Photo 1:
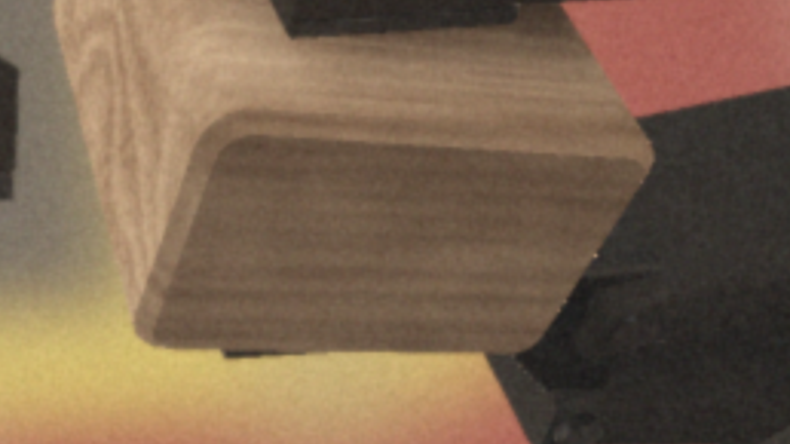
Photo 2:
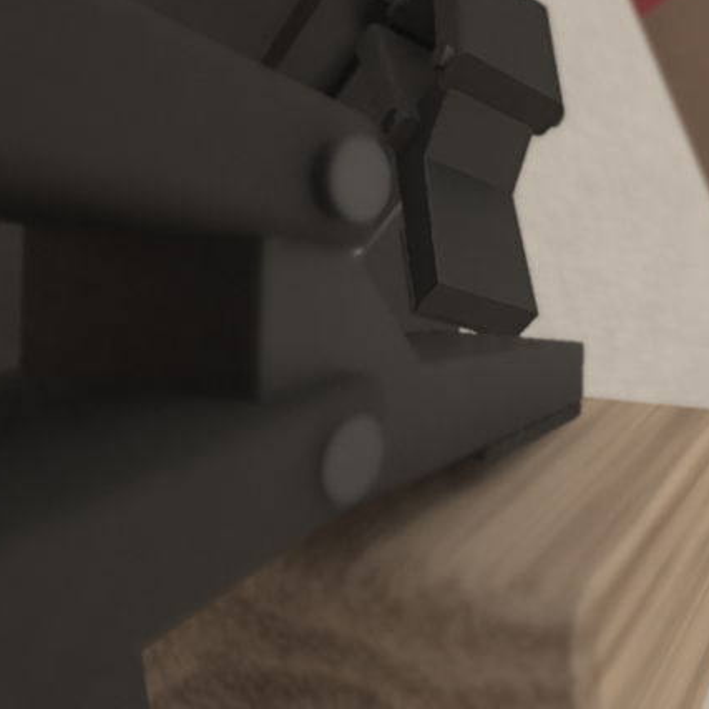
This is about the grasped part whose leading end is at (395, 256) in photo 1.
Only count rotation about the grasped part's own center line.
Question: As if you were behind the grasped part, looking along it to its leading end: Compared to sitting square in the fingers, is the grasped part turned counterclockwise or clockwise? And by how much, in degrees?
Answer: Counterclockwise, 9°
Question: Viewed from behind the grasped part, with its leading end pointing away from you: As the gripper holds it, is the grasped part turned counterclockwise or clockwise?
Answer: Counterclockwise
